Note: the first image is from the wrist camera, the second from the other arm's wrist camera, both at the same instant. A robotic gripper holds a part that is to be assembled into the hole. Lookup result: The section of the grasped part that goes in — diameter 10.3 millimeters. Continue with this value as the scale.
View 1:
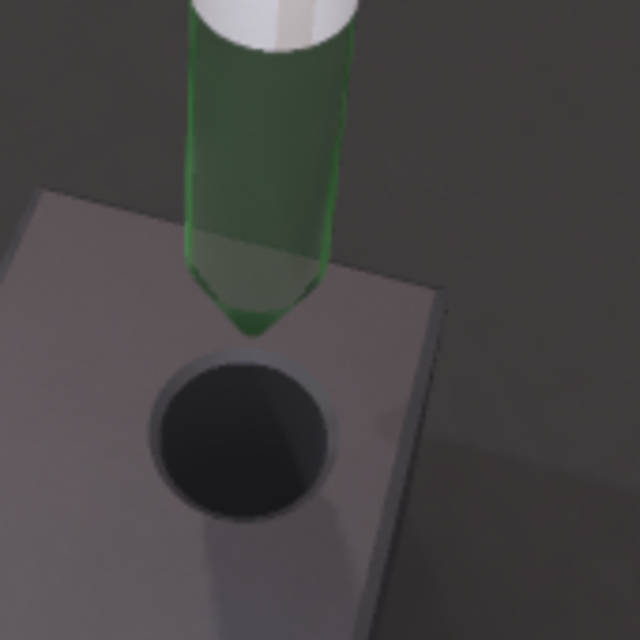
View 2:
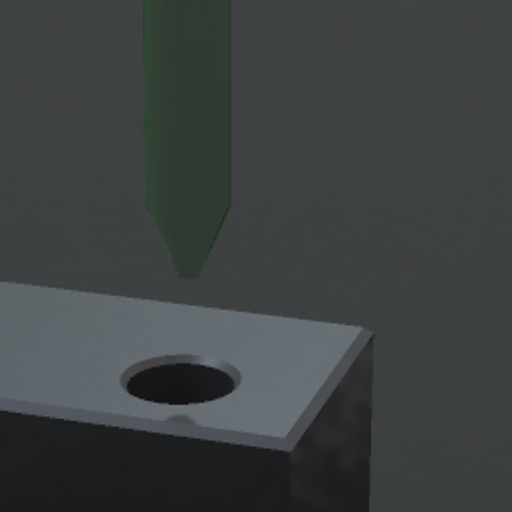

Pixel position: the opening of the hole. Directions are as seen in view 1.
[244, 432]
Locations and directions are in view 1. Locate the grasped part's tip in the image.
[252, 321]
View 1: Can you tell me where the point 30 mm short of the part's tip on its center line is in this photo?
[269, 59]
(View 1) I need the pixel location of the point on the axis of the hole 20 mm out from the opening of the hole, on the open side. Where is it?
[254, 288]
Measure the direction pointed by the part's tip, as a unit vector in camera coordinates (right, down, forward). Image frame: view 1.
[-0.04, 0.74, 0.68]
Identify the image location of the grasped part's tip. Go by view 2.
[188, 275]
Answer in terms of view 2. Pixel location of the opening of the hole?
[180, 378]
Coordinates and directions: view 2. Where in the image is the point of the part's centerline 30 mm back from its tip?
[187, 36]
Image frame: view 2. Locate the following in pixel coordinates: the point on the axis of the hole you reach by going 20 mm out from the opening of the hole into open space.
[179, 228]
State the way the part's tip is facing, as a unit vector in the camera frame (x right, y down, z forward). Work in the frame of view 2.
[-0.02, 0.94, 0.35]
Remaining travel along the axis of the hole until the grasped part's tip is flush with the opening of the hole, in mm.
13.9 mm
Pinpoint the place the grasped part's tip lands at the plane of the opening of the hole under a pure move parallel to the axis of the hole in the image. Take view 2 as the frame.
[189, 379]
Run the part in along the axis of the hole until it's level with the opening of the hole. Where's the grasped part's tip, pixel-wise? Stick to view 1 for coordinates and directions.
[245, 418]
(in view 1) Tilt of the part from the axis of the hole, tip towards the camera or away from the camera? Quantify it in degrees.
0 degrees
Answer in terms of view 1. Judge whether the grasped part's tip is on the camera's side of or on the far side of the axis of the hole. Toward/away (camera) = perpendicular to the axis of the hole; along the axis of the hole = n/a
far side
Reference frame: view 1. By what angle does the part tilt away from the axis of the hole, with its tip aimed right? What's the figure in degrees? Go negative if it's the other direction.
0
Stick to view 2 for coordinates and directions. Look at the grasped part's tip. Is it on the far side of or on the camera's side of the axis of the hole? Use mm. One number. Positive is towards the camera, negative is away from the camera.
0.2
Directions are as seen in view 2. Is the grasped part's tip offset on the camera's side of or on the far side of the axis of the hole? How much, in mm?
camera's side, 0.2 mm
